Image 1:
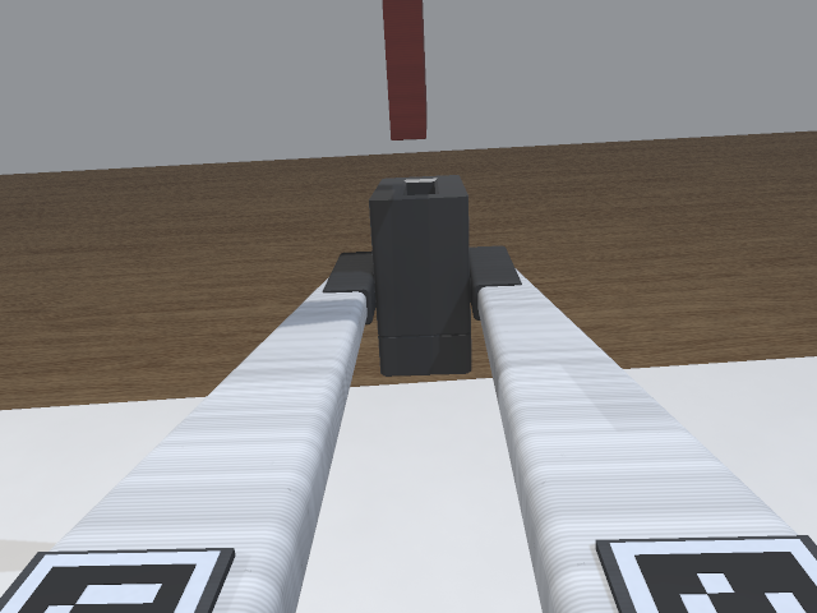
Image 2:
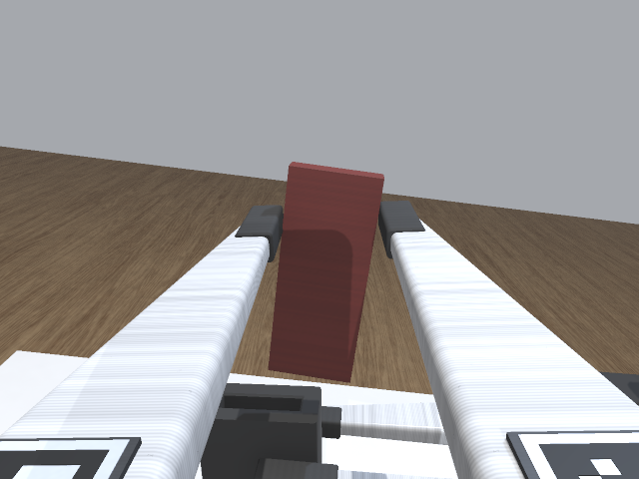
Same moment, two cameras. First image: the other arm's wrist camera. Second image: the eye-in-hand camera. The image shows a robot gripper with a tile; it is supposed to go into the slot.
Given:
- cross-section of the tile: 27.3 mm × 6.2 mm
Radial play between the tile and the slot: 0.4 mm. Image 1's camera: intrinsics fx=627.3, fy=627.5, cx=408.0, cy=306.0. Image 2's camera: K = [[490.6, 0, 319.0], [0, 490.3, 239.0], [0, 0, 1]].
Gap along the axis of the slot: 13.5 mm
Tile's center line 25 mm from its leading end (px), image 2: x=318, y=304
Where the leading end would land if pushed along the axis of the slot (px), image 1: x=414, y=196
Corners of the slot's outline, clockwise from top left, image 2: x=223, y=393, x=301, y=397, x=299, y=409, x=218, y=406
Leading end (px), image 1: x=410, y=126
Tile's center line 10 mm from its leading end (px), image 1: x=408, y=72

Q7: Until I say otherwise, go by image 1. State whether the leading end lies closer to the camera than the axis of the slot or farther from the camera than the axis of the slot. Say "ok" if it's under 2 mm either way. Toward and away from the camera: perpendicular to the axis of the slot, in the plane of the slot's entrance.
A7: Closer

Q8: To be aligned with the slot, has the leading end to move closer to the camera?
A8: No

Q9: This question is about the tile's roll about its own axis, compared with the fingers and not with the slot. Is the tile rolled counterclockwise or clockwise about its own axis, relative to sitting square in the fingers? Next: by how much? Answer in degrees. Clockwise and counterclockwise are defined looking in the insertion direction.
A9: 3 deg clockwise

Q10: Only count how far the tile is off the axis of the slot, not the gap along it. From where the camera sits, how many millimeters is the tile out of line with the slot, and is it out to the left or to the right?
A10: 1.3 mm, to the left

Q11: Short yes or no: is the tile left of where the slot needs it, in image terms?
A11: Yes
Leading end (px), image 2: x=309, y=371
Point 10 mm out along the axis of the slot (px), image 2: x=259, y=377
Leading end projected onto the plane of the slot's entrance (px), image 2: x=310, y=405
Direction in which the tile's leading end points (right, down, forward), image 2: [-0.12, 0.94, 0.33]
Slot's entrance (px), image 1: x=419, y=186

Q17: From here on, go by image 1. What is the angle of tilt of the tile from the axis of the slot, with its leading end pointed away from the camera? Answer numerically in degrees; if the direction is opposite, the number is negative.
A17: 8

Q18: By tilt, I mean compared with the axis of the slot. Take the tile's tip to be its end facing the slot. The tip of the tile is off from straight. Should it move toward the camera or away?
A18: toward
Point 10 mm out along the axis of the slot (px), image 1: x=417, y=140
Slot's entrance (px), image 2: x=260, y=401
